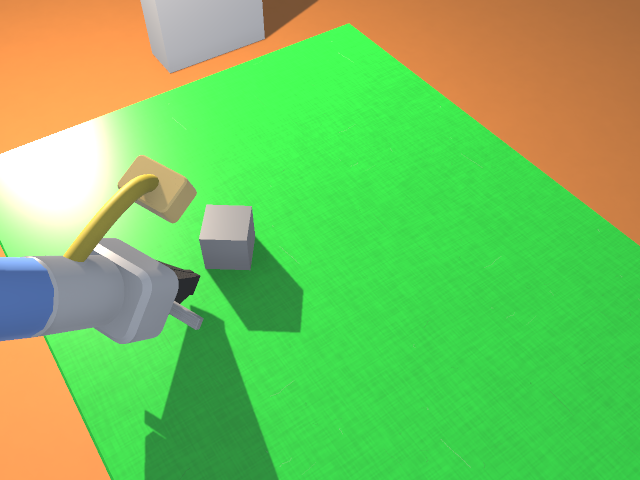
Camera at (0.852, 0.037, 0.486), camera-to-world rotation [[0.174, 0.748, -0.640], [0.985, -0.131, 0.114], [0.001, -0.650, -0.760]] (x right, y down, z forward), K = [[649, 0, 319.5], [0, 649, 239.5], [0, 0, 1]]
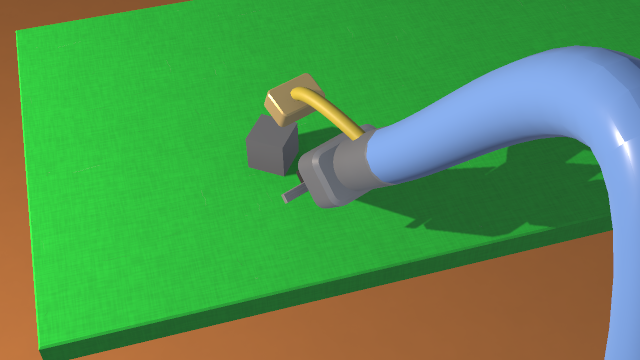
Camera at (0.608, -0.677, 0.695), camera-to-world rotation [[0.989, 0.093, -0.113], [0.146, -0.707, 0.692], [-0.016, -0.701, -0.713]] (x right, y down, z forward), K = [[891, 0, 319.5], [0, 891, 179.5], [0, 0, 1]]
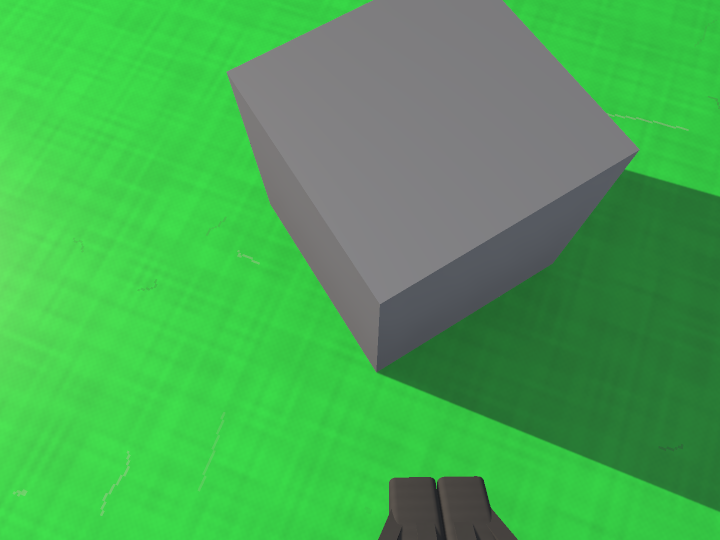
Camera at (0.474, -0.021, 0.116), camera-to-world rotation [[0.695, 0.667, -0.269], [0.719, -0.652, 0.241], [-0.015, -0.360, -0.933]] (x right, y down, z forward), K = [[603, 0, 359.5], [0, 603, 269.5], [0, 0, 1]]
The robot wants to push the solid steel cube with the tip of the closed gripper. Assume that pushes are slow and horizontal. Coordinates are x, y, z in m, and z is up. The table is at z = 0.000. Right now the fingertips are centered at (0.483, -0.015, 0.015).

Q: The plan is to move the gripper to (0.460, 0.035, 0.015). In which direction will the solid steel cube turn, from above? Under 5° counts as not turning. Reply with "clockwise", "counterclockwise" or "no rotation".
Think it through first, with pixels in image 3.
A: The push goes from (434, 523) to (531, 220).
In image 3, it goes mostly up.
The center of mass is at (415, 182). Projected to the push's height, it's at (413, 200).
The push's line passes right of the center of mass.
Pushing up, right of the center of mass, turns it counterclockwise.
Answer: counterclockwise
